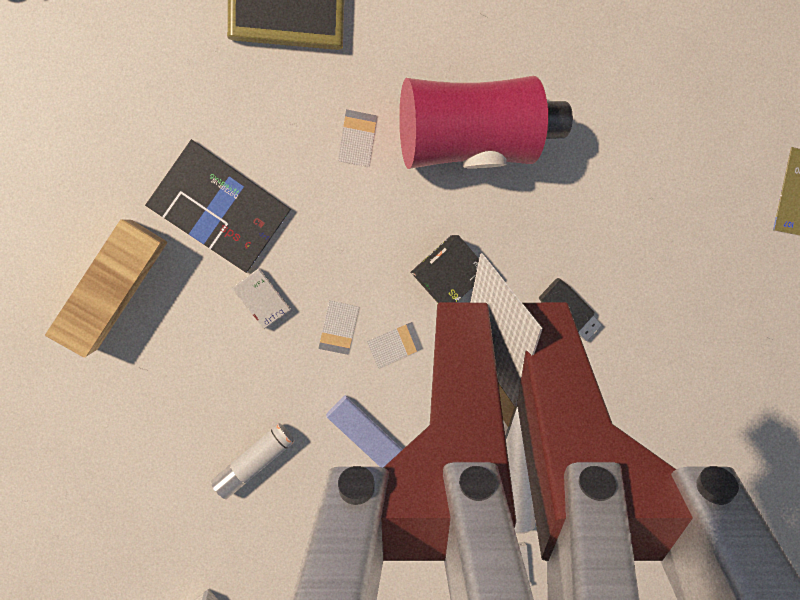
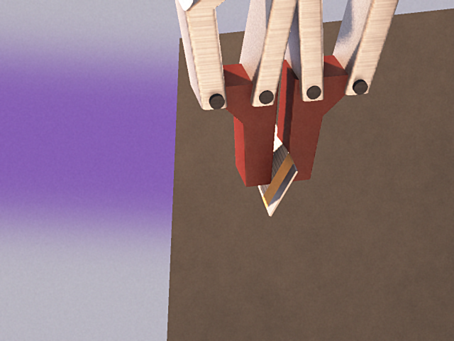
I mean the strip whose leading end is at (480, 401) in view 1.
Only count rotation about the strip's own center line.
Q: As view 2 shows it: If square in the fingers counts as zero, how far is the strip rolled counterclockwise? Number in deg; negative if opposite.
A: -24

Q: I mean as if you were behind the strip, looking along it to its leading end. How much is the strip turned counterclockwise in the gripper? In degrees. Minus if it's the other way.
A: 24

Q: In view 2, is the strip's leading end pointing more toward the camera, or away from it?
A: Toward
